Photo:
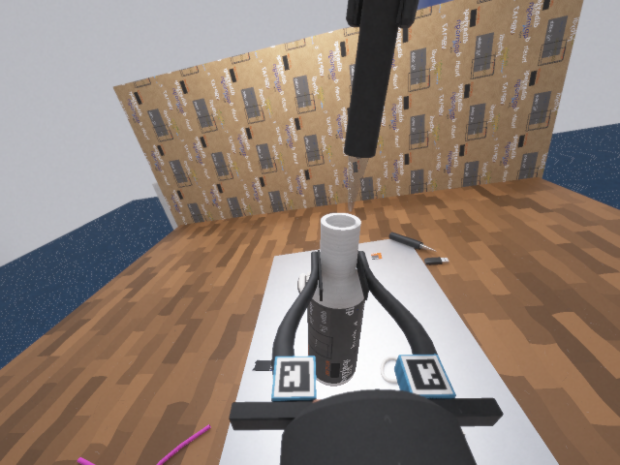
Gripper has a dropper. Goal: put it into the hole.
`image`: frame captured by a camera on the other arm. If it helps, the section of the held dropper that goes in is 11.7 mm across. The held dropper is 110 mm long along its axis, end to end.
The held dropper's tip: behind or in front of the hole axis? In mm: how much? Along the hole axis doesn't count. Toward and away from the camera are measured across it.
3.6 mm behind

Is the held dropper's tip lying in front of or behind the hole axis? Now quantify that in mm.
3.6 mm behind

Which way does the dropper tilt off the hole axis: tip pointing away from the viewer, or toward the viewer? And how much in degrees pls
2° toward

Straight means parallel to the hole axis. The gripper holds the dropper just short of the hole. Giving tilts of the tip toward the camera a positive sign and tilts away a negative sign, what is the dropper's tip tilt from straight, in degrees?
+2°

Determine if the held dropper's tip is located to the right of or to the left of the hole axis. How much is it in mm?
5.3 mm right

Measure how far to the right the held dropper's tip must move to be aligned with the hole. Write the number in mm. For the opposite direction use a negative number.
-5.3

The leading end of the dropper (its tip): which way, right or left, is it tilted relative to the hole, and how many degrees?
Left, 4°

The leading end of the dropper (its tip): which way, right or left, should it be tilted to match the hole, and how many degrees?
Right, 4°
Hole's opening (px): x=340, y=220
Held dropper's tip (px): x=350, y=211
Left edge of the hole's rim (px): x=325, y=219
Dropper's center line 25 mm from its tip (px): x=356, y=170
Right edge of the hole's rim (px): x=356, y=221
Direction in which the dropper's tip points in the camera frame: [-0.08, 0.89, 0.44]
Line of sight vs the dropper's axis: 69°

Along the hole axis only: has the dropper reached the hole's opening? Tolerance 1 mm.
No
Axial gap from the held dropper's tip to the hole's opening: 5.4 mm
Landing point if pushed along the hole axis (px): x=349, y=218
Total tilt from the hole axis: 4°
